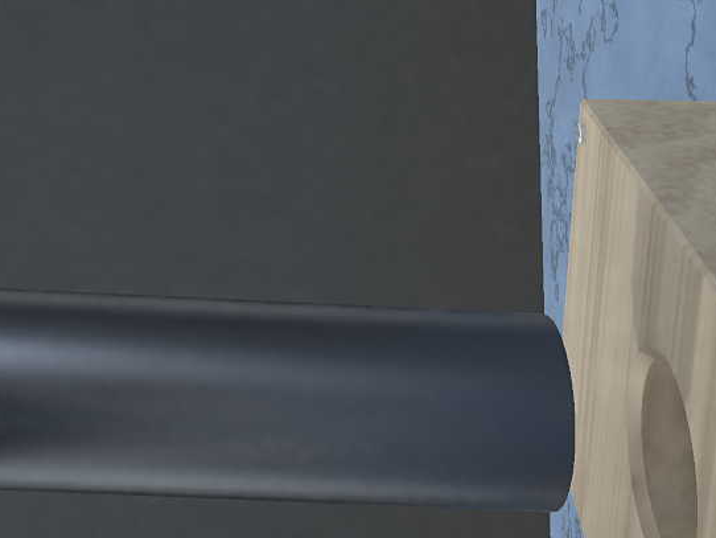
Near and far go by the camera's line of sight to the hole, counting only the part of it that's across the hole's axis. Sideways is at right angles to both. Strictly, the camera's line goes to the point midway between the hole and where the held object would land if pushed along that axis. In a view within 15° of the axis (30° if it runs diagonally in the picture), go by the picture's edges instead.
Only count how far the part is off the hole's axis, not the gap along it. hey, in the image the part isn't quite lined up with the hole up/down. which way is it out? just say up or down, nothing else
up
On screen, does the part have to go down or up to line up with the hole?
Down
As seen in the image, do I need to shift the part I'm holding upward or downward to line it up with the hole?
downward
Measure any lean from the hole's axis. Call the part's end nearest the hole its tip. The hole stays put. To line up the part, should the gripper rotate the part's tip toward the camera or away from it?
Rotate the tip 6° toward the camera.
